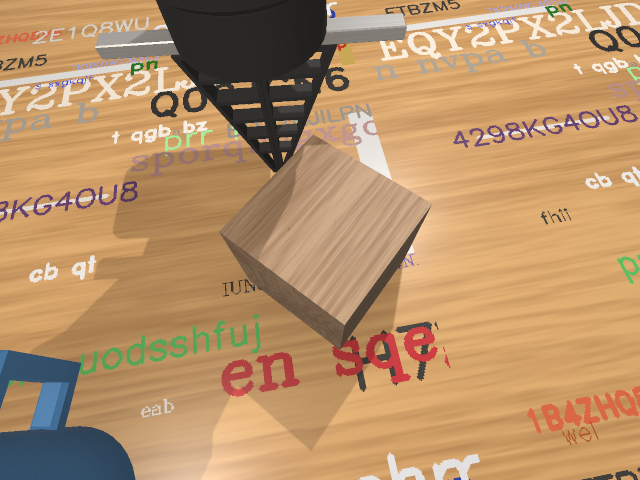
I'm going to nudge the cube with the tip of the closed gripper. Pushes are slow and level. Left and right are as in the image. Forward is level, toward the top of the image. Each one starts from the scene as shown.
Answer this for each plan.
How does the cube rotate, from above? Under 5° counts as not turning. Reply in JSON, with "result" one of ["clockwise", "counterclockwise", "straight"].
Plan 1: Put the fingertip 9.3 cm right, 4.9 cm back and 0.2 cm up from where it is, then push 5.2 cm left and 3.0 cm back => {"result": "clockwise"}
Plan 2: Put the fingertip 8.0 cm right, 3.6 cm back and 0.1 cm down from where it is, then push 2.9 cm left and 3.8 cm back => {"result": "clockwise"}
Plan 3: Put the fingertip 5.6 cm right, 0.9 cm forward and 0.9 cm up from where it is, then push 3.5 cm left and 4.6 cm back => {"result": "counterclockwise"}
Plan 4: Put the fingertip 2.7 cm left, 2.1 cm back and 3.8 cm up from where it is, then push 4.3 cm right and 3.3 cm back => {"result": "straight"}
